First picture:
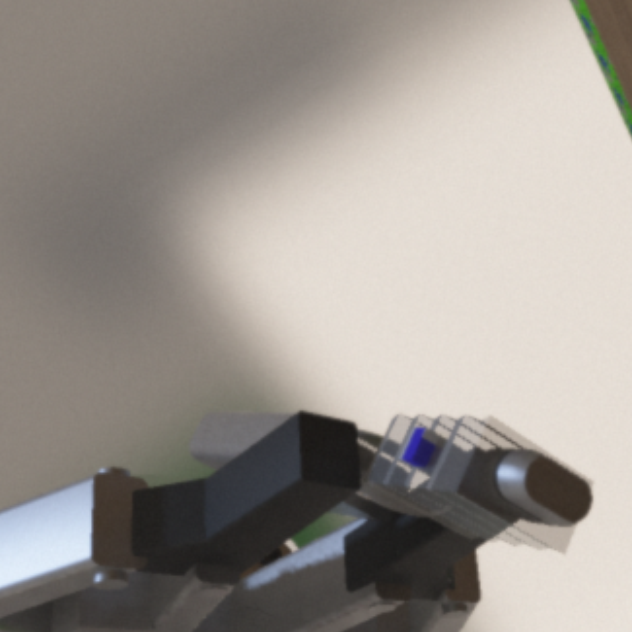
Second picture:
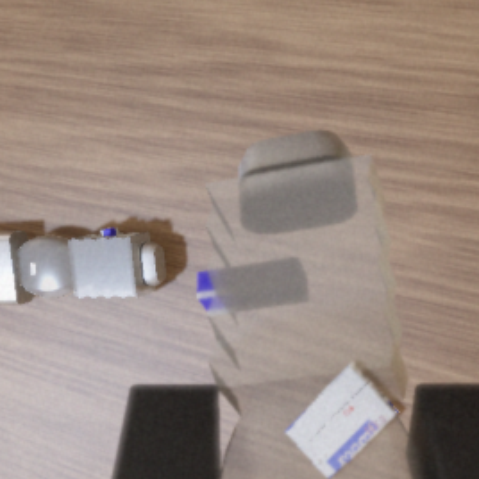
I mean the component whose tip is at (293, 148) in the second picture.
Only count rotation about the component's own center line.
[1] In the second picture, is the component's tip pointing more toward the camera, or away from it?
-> away
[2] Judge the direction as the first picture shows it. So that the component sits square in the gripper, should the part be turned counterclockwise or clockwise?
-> counterclockwise
